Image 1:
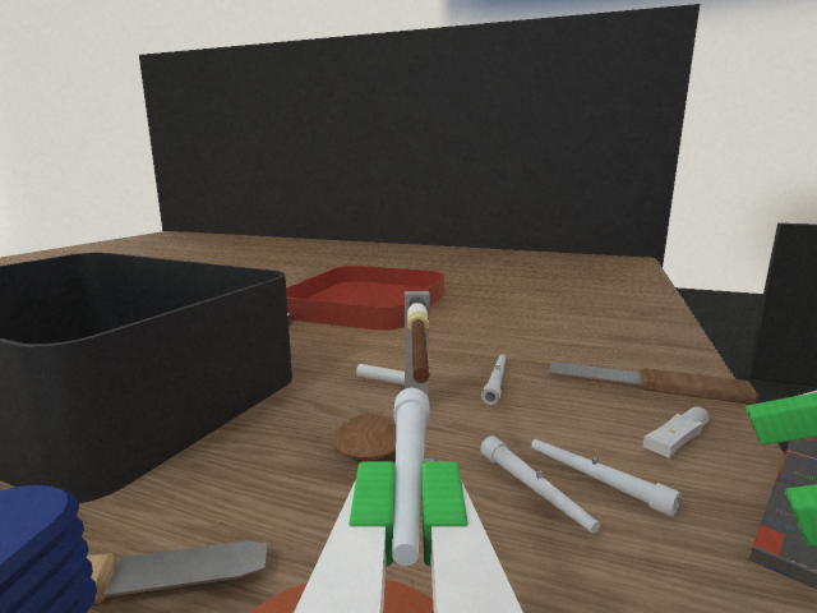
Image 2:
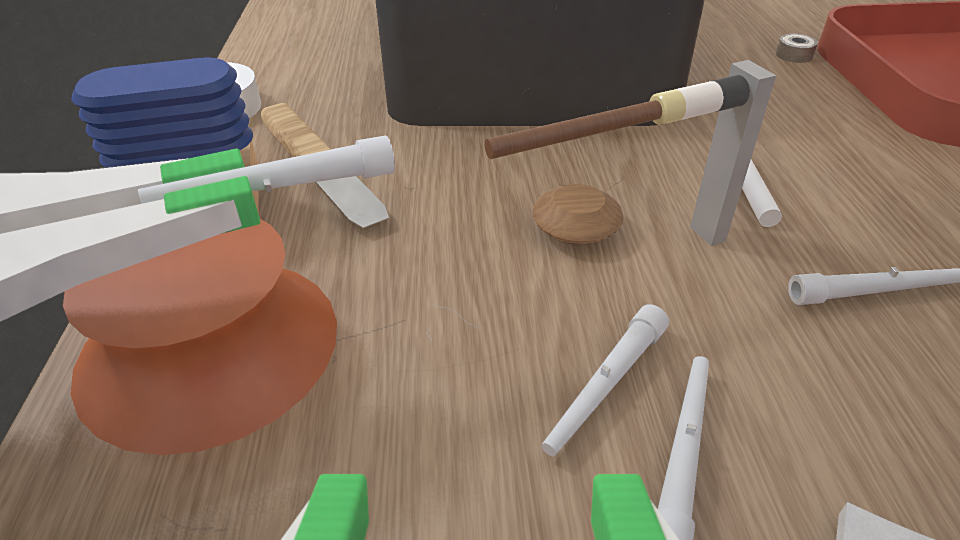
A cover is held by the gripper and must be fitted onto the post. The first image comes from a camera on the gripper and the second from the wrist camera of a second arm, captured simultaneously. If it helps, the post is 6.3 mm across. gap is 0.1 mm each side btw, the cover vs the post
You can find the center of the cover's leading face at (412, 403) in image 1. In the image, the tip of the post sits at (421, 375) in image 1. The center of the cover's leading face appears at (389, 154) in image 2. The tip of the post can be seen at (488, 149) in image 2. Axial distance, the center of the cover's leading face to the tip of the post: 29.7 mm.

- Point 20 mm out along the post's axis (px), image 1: (422, 399)
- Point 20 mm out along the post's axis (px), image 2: (426, 163)
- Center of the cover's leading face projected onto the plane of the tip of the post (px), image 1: (411, 366)

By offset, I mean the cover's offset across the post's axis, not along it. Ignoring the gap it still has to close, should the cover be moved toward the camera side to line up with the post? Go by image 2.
Yes

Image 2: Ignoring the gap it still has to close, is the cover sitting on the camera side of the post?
No
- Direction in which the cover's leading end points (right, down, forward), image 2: [0.93, -0.22, 0.30]
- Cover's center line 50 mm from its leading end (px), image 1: (407, 500)
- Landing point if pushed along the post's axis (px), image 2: (483, 133)
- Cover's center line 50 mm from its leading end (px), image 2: (208, 186)

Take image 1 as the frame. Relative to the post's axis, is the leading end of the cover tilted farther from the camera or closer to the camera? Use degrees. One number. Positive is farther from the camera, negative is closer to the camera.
2.2

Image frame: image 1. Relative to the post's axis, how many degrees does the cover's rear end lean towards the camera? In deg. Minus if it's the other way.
2.2
